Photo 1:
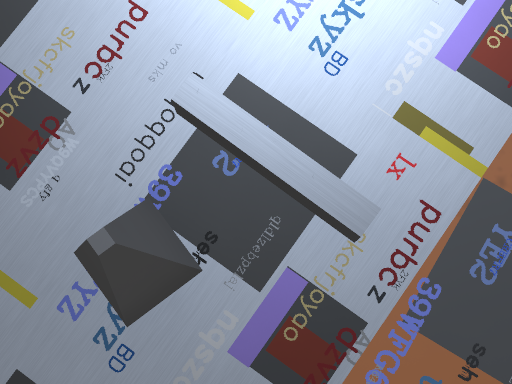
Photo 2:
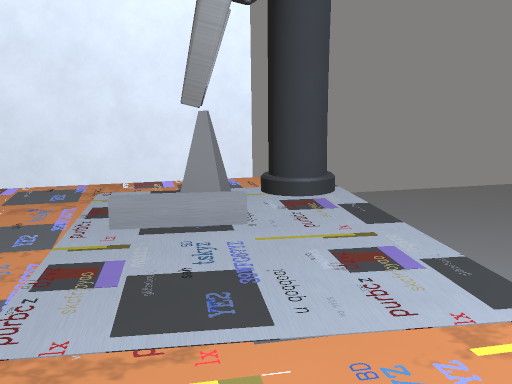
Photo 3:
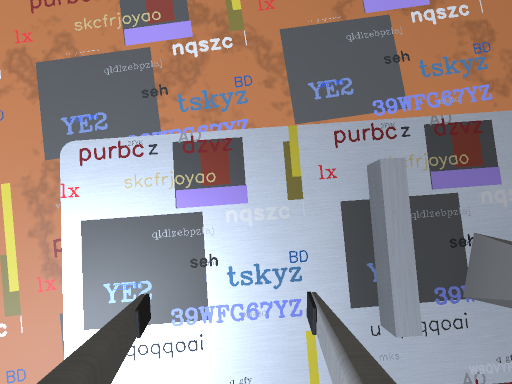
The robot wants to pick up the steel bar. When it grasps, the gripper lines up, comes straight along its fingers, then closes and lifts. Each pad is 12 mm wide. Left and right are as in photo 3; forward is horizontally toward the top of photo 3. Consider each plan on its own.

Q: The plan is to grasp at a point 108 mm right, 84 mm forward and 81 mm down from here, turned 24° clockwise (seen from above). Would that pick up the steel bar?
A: No

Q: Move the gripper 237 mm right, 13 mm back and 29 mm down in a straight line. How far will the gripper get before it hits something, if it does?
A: About 157 mm

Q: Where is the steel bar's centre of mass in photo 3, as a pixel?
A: (392, 244)

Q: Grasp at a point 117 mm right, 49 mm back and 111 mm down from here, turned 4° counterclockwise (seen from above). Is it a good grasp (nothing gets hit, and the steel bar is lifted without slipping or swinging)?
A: No

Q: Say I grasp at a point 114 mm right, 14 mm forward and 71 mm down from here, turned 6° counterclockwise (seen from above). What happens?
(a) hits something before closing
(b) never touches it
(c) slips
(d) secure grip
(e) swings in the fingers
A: b

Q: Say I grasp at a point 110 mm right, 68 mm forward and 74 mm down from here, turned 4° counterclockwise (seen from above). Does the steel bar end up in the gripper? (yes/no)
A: no

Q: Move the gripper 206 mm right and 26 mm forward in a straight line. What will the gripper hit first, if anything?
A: Nothing

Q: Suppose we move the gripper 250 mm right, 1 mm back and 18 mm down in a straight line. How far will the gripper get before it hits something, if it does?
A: About 157 mm
